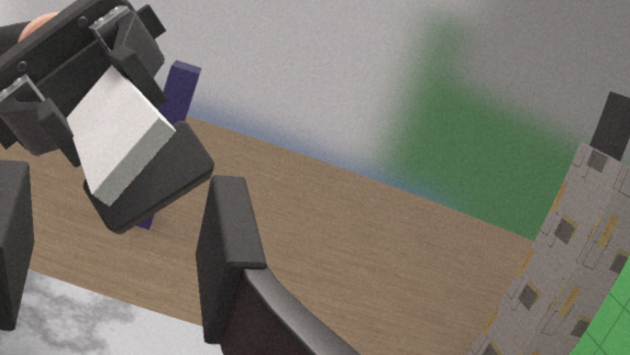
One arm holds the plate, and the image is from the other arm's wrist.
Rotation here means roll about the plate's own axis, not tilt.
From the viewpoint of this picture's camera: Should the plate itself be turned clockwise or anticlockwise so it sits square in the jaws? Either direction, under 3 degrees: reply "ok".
clockwise
